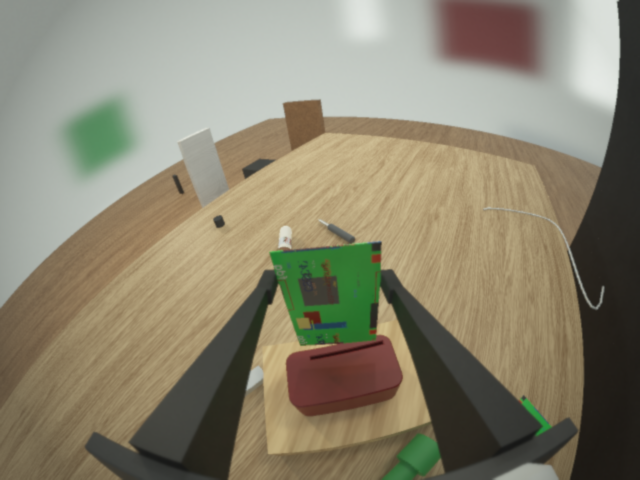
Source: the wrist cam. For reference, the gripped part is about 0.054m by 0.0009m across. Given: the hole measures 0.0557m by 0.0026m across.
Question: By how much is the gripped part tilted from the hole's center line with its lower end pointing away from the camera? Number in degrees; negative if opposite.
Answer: -4
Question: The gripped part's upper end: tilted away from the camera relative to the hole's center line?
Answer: yes
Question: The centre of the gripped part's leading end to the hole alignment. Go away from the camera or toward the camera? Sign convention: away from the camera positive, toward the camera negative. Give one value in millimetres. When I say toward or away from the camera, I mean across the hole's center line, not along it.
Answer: -0.9
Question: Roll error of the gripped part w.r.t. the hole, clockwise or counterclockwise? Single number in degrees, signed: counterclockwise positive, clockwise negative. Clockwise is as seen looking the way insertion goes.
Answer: -8
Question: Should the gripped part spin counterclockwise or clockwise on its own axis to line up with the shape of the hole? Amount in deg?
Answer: 8° counterclockwise
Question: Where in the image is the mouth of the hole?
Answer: [347, 350]
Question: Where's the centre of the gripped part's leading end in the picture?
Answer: [337, 343]
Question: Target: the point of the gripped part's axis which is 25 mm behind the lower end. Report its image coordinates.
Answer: [335, 323]
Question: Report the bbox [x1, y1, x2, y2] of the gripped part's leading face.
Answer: [302, 339, 374, 346]
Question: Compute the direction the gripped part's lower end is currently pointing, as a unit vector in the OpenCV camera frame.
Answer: [0.12, 0.81, 0.57]
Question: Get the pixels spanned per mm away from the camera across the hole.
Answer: 1.2
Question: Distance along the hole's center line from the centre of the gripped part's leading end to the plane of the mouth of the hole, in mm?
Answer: 12.7 mm
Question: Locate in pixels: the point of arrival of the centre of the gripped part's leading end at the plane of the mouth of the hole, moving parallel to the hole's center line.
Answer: [339, 351]
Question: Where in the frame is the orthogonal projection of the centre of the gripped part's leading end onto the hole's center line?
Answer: [346, 343]
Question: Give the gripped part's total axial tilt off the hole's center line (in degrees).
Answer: 4
